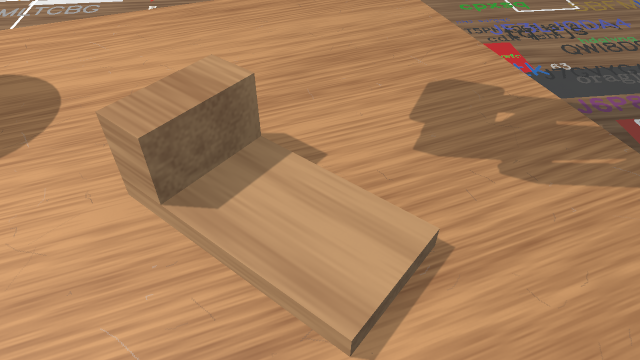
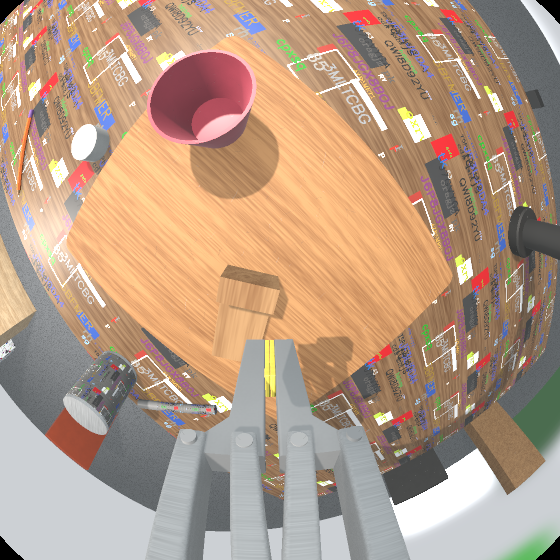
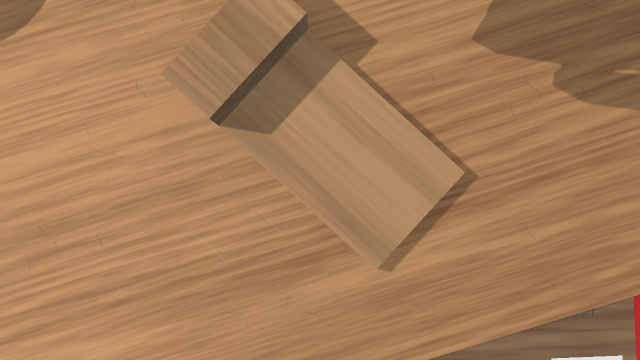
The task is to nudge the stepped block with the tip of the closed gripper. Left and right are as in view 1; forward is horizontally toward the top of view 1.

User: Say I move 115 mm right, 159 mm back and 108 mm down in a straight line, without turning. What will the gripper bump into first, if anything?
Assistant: Nothing
